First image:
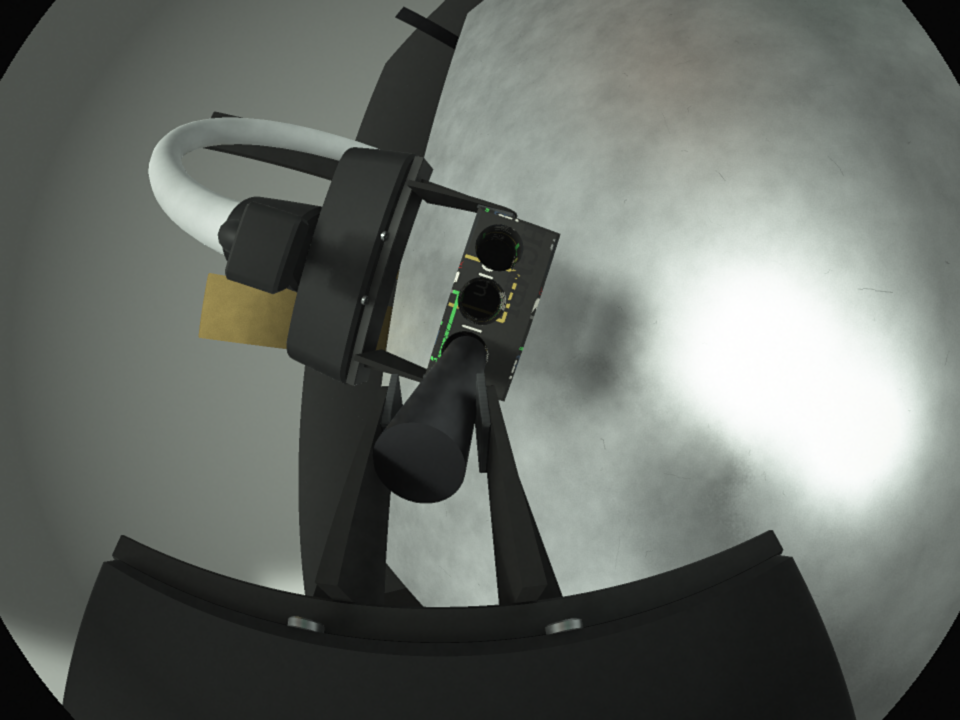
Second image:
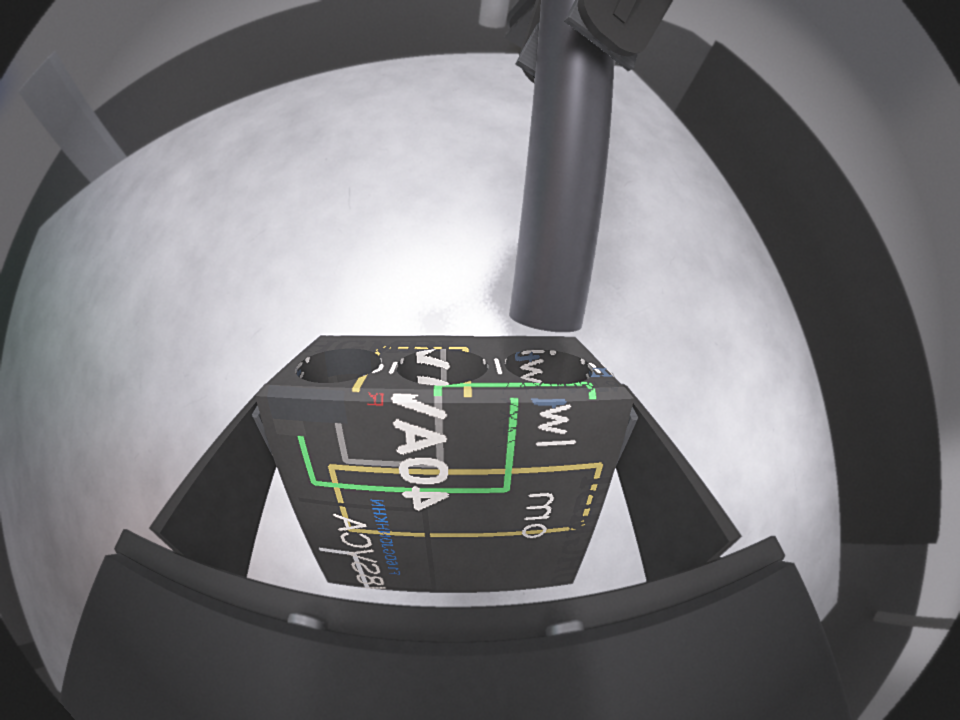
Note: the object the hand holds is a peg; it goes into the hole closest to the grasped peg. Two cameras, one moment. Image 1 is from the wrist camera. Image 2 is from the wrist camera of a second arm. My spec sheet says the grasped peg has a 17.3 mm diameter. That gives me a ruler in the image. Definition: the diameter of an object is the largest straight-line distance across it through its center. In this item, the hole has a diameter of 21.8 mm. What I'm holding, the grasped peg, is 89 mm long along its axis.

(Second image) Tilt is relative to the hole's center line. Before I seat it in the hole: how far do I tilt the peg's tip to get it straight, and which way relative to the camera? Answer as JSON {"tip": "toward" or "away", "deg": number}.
{"tip": "toward", "deg": 2}
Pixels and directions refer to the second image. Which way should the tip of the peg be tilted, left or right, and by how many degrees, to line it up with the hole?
Right, 4 degrees
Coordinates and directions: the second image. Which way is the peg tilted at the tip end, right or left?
Left
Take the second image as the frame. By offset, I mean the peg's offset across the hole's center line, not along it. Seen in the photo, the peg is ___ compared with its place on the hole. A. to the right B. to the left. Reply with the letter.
B
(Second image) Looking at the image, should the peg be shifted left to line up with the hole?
No
